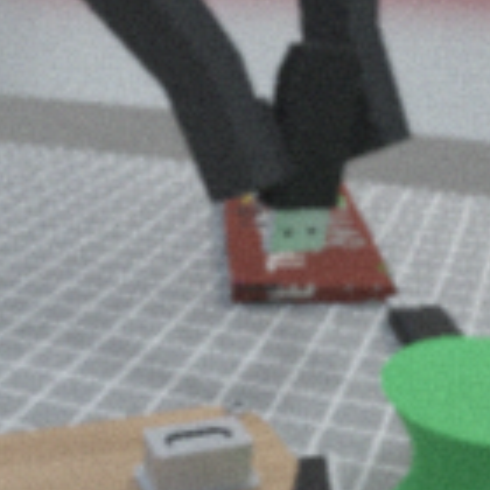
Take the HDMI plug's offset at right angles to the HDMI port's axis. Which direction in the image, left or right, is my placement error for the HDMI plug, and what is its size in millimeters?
Right, 17.6 mm

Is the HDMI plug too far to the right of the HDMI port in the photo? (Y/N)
Y

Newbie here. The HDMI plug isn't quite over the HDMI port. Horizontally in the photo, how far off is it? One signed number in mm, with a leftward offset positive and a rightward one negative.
-17.6 mm

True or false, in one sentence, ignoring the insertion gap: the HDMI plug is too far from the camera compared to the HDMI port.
True, it is too far from the camera.

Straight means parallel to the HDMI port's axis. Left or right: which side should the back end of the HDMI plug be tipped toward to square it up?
Left

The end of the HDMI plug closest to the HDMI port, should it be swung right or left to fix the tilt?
It should be swung right.

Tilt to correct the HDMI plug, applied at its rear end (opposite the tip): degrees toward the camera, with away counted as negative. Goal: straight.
3°

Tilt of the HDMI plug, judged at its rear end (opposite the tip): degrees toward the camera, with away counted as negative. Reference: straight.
-3°

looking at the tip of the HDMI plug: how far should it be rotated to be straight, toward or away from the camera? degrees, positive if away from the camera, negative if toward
+3°
